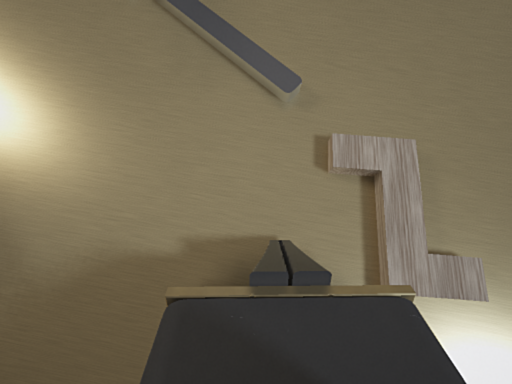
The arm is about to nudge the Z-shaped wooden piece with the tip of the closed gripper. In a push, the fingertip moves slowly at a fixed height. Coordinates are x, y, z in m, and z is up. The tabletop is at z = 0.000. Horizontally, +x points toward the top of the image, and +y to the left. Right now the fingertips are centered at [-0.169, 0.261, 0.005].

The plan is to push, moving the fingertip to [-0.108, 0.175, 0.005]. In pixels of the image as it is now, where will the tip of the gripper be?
[404, 156]

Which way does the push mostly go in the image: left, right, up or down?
right

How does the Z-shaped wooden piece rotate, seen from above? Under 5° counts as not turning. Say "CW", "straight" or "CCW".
CW

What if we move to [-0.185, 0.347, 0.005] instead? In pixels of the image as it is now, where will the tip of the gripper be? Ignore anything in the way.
[132, 274]

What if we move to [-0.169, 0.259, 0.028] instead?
[286, 241]

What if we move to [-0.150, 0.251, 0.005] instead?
[294, 216]
